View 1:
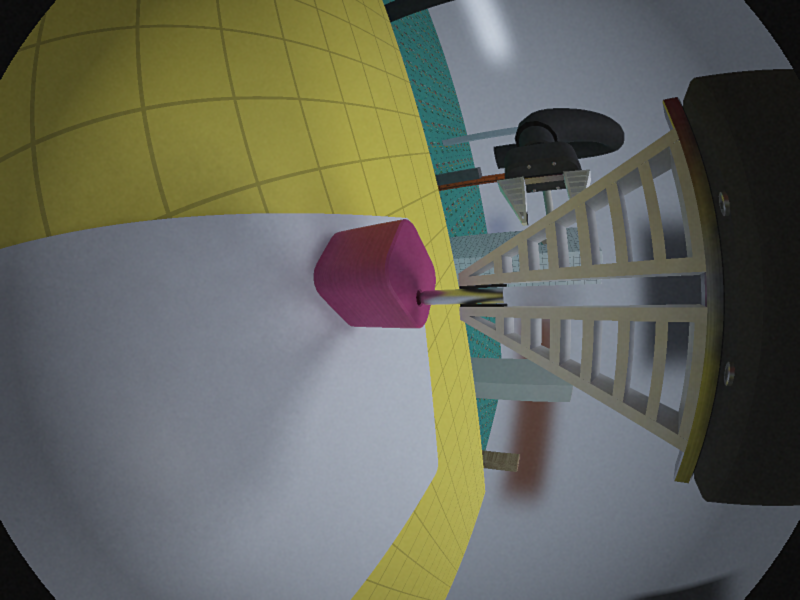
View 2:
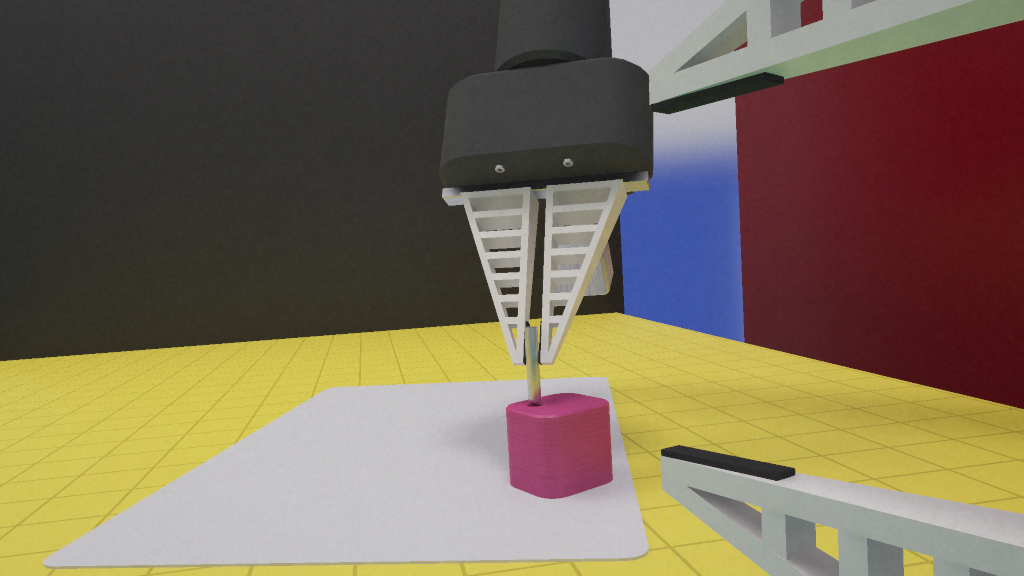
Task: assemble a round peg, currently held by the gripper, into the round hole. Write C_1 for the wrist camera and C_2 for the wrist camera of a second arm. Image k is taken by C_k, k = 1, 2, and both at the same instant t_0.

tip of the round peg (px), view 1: (420, 297)
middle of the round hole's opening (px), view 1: (420, 298)
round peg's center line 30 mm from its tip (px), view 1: (489, 295)
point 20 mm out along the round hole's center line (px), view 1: (464, 296)
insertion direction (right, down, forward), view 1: [-0.88, 0.03, 0.48]
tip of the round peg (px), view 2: (535, 404)
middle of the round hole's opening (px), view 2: (534, 404)
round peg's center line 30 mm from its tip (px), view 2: (531, 340)
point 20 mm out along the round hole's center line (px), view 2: (532, 361)
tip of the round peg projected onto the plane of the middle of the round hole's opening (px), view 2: (535, 404)
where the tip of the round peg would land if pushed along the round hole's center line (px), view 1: (419, 297)
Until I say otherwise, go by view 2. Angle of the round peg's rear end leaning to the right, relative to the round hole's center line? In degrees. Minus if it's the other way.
0.1
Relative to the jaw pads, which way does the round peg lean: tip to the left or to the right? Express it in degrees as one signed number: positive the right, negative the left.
-0.2
